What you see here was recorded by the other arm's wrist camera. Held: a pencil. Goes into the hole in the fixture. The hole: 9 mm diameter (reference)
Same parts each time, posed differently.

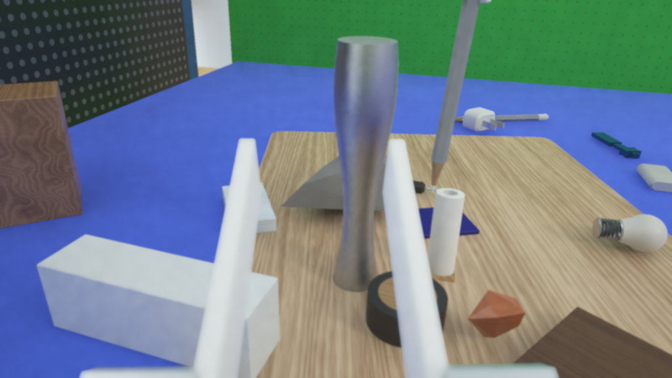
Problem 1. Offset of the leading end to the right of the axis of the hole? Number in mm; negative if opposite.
-9.9
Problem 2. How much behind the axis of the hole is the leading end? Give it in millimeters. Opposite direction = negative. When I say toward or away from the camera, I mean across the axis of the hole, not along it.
-6.7
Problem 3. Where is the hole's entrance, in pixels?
(450, 192)
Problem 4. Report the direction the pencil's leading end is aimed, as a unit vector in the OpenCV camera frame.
[-0.13, 0.94, 0.33]

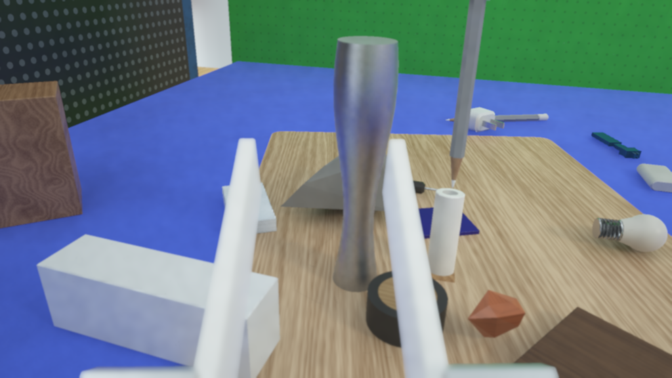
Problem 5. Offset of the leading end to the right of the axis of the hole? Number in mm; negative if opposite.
0.9
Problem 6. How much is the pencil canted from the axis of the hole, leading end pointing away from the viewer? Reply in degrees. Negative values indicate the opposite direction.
0
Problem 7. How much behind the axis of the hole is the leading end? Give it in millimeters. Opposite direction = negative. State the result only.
4.2
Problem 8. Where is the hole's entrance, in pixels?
(450, 192)
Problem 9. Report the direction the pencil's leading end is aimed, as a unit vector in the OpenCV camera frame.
[-0.05, 0.94, 0.33]

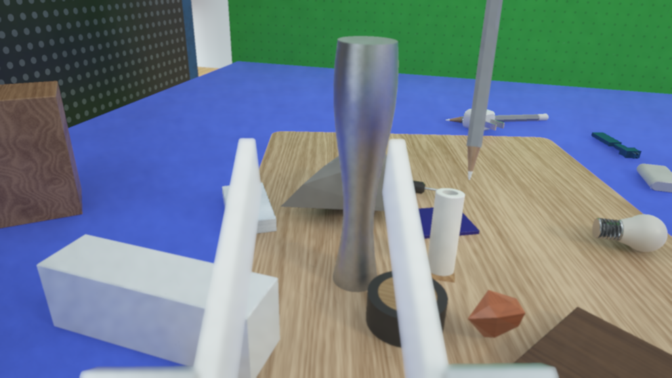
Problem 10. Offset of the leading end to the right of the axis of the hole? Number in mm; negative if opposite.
9.1
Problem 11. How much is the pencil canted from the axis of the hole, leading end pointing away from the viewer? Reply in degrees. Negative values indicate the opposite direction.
-14
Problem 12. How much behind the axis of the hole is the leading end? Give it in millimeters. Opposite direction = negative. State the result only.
-1.3
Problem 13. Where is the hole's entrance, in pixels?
(450, 192)
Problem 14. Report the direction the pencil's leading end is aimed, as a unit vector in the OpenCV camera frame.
[-0.11, 0.99, 0.09]

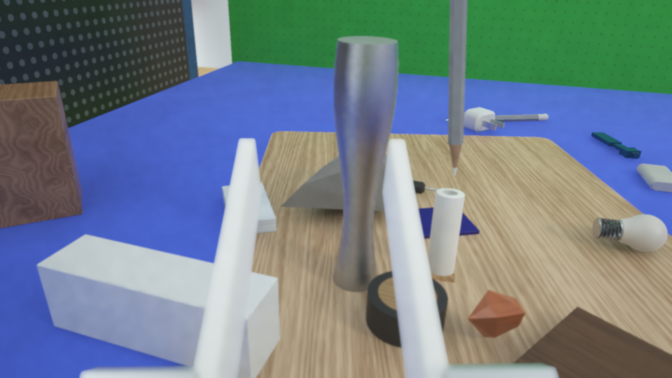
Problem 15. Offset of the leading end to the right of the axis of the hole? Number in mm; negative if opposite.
1.2
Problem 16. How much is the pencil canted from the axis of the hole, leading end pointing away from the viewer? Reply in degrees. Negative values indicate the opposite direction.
4
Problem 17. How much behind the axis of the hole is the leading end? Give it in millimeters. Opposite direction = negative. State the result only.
-2.6
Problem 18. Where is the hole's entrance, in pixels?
(450, 192)
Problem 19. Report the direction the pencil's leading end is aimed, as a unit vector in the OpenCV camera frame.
[0.07, 0.93, 0.36]

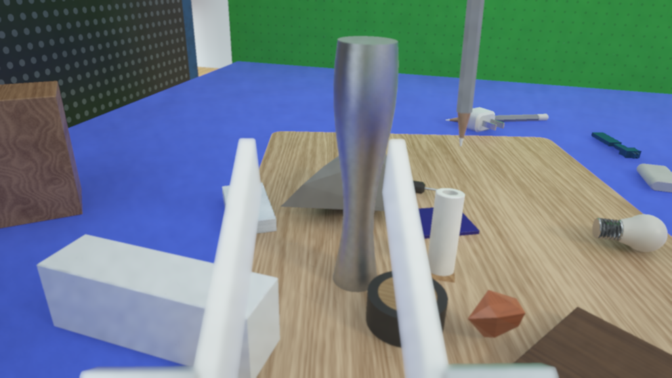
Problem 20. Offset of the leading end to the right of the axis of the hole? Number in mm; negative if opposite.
2.2
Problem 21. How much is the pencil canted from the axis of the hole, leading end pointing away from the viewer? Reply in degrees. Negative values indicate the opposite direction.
0
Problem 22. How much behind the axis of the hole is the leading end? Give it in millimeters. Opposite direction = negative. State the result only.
-4.4
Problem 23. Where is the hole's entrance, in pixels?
(450, 192)
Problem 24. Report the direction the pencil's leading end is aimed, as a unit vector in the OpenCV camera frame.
[-0.02, 0.95, 0.31]

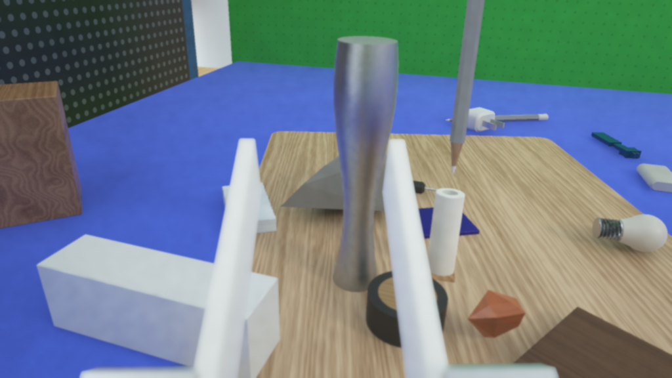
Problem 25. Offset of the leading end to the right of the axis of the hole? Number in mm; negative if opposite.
0.0
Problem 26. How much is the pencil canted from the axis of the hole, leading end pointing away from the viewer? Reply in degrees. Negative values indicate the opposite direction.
0
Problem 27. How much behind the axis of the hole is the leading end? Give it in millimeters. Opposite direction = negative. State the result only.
0.0
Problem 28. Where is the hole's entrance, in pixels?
(450, 192)
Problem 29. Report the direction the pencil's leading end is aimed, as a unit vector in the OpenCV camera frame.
[-0.05, 0.94, 0.33]

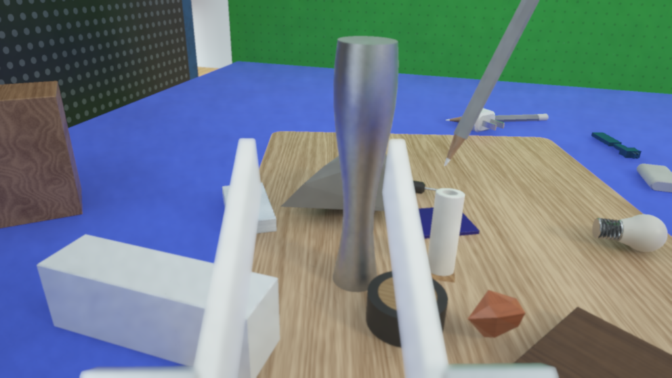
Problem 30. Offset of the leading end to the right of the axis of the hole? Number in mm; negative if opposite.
-4.9
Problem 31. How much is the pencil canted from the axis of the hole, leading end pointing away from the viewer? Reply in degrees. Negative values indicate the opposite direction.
-9
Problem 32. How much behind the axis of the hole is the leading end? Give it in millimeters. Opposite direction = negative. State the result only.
2.4
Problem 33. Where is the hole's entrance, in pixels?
(450, 192)
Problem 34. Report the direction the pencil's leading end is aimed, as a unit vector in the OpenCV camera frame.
[-0.41, 0.88, 0.24]

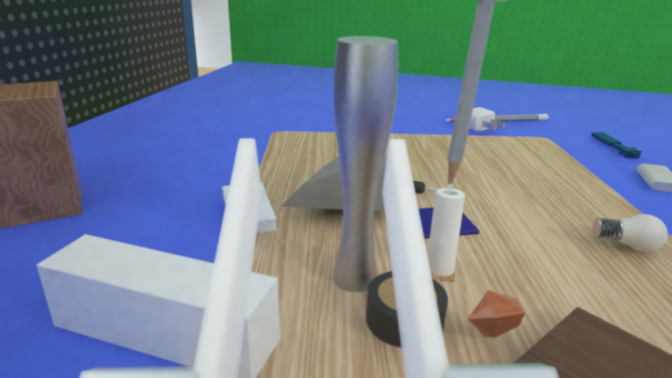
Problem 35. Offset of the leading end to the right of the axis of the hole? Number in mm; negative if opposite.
-1.0
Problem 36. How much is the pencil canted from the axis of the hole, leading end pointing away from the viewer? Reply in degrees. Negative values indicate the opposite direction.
-2
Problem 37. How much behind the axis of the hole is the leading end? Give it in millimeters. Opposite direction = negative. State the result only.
-3.8
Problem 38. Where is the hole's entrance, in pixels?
(450, 192)
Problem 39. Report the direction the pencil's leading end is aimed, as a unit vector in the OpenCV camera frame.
[-0.11, 0.94, 0.31]
